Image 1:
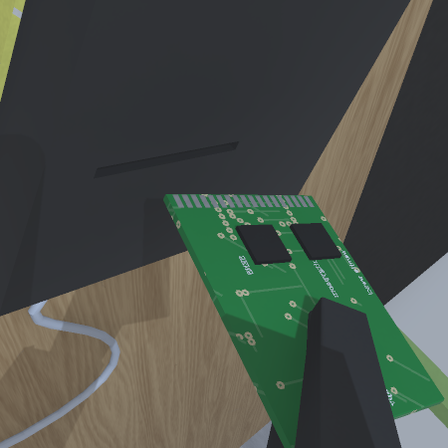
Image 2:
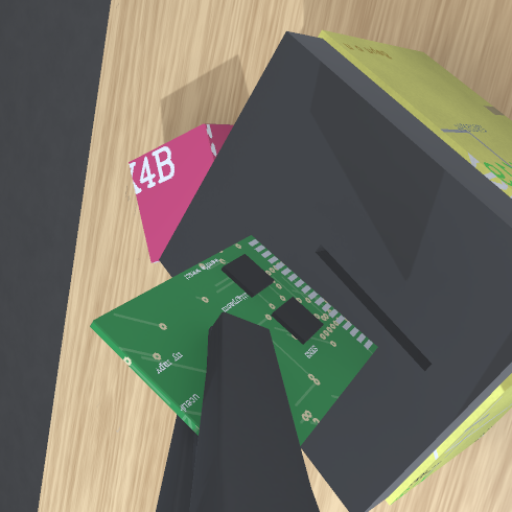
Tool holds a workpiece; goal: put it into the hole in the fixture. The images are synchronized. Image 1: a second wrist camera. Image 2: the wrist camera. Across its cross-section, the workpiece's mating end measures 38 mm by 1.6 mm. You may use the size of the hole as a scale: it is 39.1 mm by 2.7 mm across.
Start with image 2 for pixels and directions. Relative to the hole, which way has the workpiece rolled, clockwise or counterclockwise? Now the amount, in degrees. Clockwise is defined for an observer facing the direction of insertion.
1 deg clockwise
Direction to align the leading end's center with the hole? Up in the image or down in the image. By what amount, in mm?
6.5 mm down
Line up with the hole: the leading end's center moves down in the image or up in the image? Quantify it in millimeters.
6.5 mm down
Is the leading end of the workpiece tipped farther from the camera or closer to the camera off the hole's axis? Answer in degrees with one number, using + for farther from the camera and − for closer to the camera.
+10
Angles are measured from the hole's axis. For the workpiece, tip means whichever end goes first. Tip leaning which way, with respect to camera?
Away from the camera.
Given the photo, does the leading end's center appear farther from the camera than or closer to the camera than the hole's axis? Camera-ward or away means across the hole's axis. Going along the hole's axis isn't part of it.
farther
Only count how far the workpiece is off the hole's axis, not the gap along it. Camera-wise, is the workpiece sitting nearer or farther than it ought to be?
farther
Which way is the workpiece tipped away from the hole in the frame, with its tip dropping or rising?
rising
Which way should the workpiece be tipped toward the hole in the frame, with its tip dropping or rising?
dropping
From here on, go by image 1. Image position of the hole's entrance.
[174, 157]
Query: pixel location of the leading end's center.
[243, 196]
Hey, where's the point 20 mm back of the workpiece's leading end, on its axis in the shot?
[284, 266]
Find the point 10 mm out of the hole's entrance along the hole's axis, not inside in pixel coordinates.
[202, 188]
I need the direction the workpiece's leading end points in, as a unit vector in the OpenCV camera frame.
[-0.49, -0.70, 0.52]
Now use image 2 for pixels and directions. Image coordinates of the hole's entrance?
[370, 304]
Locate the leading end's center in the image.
[311, 291]
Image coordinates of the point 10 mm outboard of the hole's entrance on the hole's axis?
[346, 311]
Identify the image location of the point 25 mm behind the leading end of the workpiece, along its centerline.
[261, 332]
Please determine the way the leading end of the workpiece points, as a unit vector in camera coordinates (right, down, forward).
[0.46, -0.20, 0.86]
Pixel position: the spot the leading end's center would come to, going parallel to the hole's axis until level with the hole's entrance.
[348, 281]
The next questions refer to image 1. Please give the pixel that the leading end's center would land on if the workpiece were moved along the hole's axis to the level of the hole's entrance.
[200, 152]
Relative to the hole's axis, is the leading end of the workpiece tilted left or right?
right
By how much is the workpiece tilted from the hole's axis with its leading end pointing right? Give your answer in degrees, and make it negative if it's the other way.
+12
